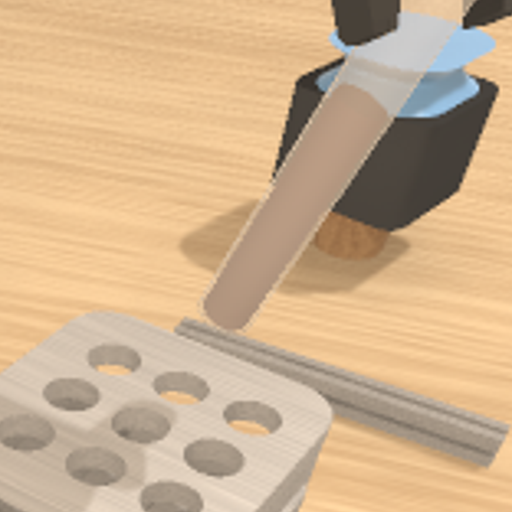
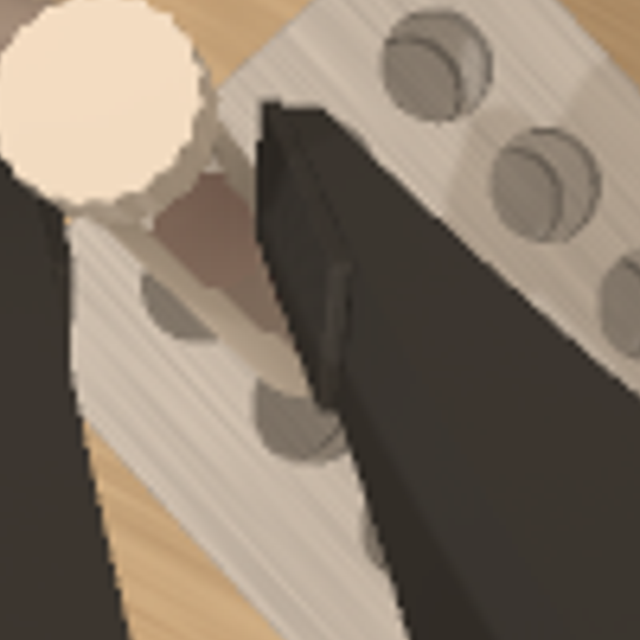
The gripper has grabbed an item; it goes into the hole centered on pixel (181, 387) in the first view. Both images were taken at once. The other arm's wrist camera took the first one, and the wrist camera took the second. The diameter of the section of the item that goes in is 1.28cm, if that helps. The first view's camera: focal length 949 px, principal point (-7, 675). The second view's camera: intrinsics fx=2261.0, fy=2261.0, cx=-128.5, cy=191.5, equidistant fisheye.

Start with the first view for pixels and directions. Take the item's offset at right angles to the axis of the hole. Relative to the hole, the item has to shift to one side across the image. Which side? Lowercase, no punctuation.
left

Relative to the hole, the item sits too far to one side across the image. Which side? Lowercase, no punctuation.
right

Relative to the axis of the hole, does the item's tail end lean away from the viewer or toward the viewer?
Toward

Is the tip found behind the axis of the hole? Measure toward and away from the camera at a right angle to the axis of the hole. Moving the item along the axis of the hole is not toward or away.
No

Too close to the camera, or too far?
Too close.
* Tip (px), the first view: (221, 318)
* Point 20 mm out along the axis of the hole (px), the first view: (197, 313)
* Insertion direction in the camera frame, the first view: [-0.03, 0.63, 0.78]
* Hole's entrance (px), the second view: (309, 406)
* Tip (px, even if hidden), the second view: (306, 340)
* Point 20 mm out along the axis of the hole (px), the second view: (327, 408)
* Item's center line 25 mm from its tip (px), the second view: (263, 290)
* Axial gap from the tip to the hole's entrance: 23 mm
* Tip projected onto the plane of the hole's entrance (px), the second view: (288, 343)
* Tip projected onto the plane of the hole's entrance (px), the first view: (201, 404)

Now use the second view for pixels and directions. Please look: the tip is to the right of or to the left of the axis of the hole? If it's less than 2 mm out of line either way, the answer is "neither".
Left

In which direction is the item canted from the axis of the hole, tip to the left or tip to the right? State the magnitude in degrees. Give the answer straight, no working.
15° right
